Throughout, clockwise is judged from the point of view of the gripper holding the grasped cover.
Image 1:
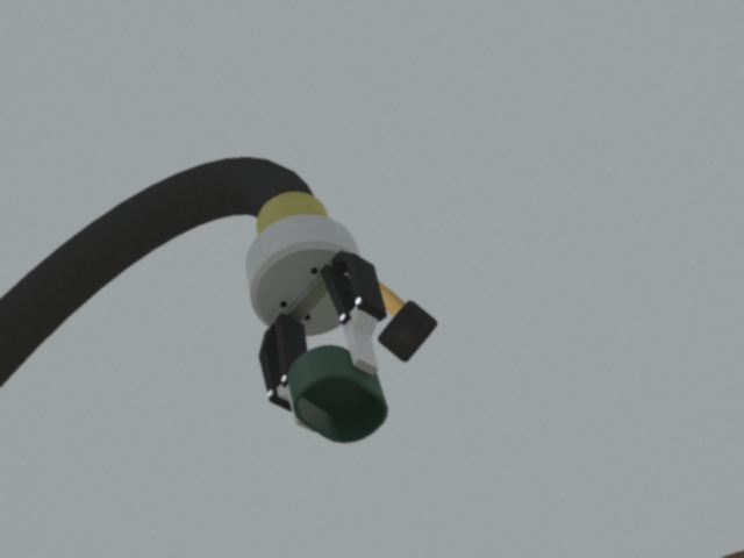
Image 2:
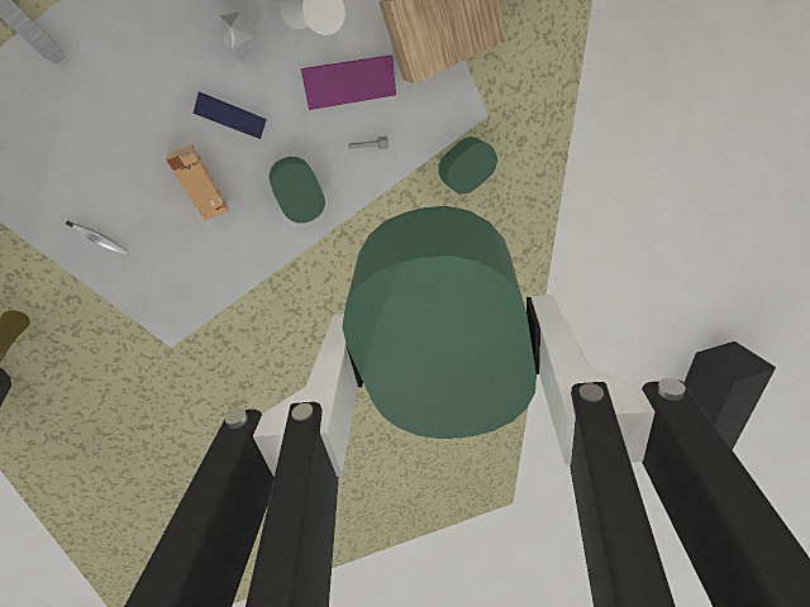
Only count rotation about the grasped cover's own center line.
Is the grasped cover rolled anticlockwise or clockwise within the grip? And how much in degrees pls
Anticlockwise, 7°
